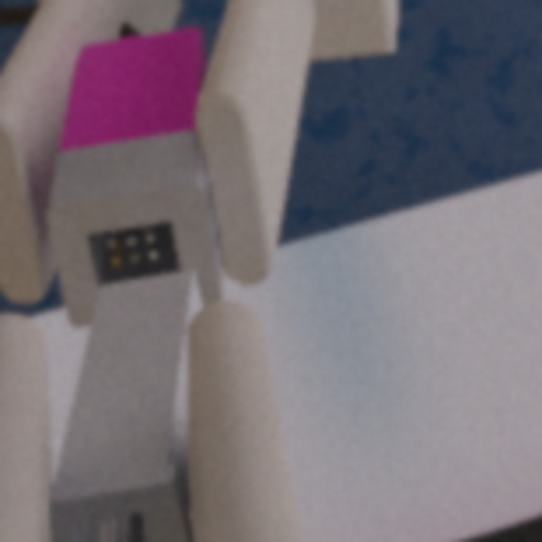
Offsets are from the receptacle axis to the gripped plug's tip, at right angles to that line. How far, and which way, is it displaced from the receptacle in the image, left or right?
2 mm right
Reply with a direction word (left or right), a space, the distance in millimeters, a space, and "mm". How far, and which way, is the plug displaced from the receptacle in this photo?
right 2 mm
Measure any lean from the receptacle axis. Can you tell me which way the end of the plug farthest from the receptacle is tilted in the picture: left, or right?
Left
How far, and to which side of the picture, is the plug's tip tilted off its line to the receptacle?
4.1° to the right
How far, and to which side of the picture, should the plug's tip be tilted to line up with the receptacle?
4.1° to the left
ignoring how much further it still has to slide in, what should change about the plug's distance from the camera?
make it farther
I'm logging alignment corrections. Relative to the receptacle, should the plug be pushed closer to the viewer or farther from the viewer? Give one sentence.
It should be pushed farther from the viewer.
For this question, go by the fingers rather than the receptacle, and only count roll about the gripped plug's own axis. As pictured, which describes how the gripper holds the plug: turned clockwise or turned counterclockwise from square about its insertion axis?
It's held turned counterclockwise from square.
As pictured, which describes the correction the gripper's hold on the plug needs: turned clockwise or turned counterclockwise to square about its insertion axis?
It needs to be turned clockwise.
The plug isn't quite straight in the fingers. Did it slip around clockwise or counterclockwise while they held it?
It slipped around counterclockwise, 11.8 degrees.
